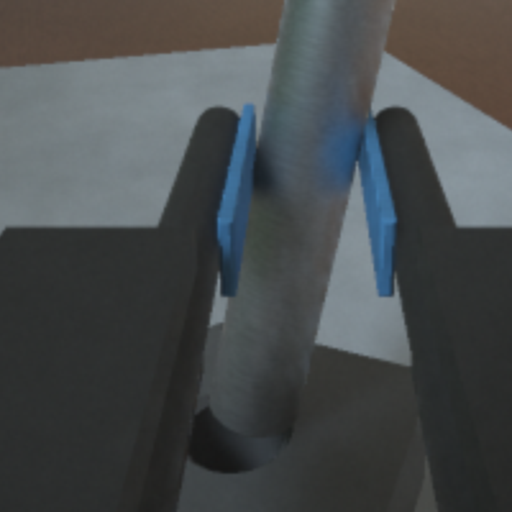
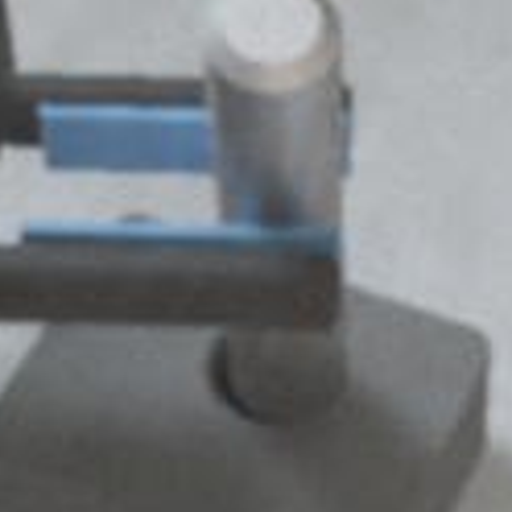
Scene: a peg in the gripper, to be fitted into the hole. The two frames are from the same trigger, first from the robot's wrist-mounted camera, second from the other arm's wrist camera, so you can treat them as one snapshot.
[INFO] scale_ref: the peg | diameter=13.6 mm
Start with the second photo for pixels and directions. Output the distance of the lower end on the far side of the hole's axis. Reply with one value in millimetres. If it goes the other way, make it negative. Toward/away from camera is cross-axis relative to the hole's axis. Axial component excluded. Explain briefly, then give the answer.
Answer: The second photo: lower end at x=287, y=378, hole at x=276, y=366
The first photo: lower end at x=251, y=414, hole at x=234, y=427
Let g be the gap along the axis, d the offset away from the second photo's camera, and s the offset to the right in the second photo
s ≈ 1.3 mm
In the second photo it looks -1.4 mm out along the axis: 0.61 g + 0.8 d = -1.4
In the first photo it looks 2.6 mm across the axis (right is positive): -1.0 d + 0.02 s = 2.6
Solving: g = 1.1 mm, d = -2.6 mm
=> -2.6
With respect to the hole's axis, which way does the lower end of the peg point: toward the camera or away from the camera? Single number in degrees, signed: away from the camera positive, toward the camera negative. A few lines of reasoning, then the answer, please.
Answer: Lower end at x=287, y=378
50 mm back along its center line: x=278, y=168
If it were straight, that would be at x=276, y=94
The difference has a component of 68.0 px toward the camera
At about 7.0 px/mm, that's 68.0 / 7.0 = 9.7 mm
Its tail end leans asin(9.7 / 50) = 11° that way, so its lower end points away from the camera
=> 11
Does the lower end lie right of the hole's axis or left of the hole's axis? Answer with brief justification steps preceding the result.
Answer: Lower end at x=287, y=378, hole at x=276, y=366
Gap along the axis ≈ 1.1 mm
Pushed straight in, it lands at x=287, y=383
Its miss has a component of 10.9 px right
Scale that way ≈ 8.29 px/mm
Offset = 10.9 / 8.29 = 1.3 mm
=> Right
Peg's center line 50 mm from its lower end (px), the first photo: x=317, y=105
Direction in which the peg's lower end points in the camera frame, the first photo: [-0.19, 0.93, 0.31]
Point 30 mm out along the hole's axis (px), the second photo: x=269, y=205
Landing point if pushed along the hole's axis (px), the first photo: x=252, y=419
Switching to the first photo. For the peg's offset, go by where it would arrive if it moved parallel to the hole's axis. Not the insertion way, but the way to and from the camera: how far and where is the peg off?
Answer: 1.3 mm too far from the camera
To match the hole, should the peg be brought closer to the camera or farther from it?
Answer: Closer
